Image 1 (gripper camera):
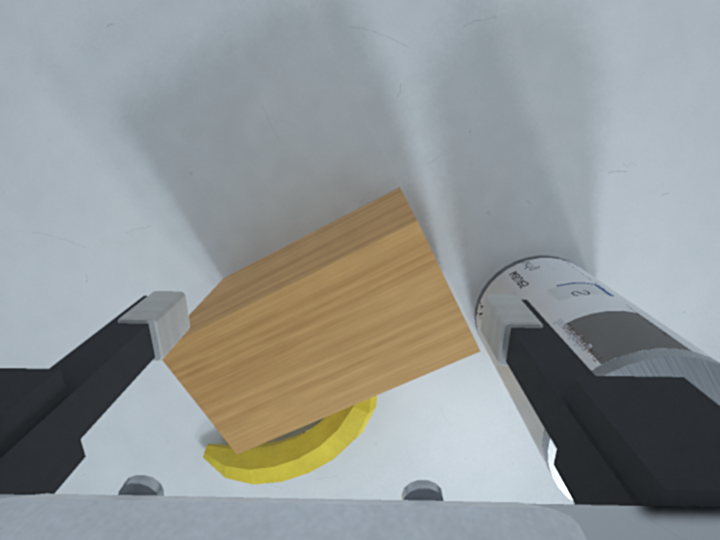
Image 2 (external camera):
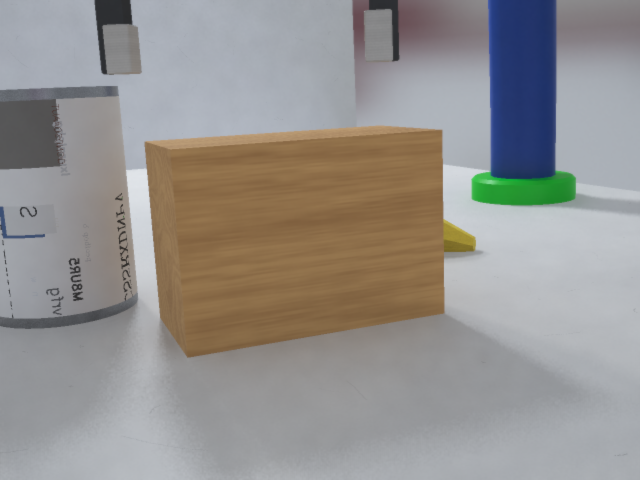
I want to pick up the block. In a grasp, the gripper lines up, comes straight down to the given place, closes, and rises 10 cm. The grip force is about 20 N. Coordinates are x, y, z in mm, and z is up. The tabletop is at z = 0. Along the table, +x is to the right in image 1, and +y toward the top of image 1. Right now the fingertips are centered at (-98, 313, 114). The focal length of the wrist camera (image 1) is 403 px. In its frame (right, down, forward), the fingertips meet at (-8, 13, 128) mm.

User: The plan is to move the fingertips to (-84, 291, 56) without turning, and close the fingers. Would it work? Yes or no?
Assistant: No

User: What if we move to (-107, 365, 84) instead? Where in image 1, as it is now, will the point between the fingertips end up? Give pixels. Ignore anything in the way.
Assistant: (312, 134)

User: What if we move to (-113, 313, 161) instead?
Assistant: (246, 410)

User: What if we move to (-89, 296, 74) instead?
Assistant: (363, 306)
